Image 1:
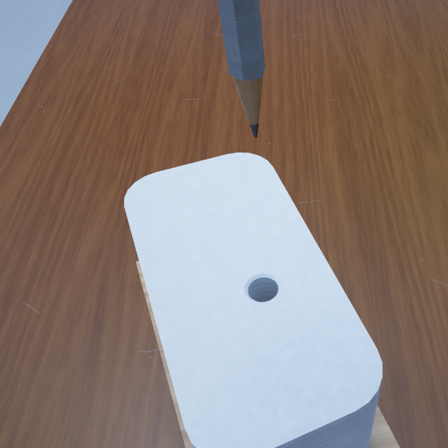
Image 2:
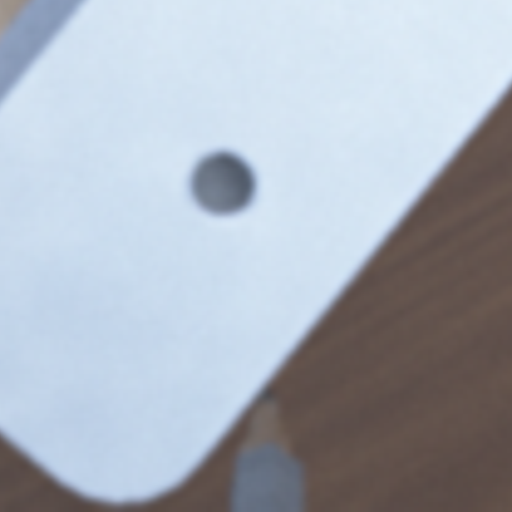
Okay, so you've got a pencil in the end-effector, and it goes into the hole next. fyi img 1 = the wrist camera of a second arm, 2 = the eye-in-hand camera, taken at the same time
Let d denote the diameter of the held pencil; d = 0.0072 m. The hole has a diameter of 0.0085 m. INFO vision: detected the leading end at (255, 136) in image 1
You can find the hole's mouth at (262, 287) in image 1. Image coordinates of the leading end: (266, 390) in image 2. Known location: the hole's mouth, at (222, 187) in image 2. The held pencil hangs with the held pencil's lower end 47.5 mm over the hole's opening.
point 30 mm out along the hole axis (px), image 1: (251, 211)
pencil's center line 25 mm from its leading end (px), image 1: (241, 21)
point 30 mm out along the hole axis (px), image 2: (216, 307)
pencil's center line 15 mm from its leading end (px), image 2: (266, 476)
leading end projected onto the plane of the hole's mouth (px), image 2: (267, 185)
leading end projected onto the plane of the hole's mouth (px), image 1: (272, 272)
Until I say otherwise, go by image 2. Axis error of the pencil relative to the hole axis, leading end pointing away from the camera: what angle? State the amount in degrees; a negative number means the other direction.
0
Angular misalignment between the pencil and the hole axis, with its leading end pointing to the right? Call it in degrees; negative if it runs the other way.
0
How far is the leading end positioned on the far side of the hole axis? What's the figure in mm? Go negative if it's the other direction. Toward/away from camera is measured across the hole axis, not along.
-0.5
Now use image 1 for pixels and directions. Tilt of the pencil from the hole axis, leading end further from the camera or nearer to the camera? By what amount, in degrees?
0°
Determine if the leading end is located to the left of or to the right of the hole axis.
right
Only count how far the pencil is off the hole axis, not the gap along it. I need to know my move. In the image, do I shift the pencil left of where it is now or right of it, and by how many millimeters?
Left of it, 3.2 mm
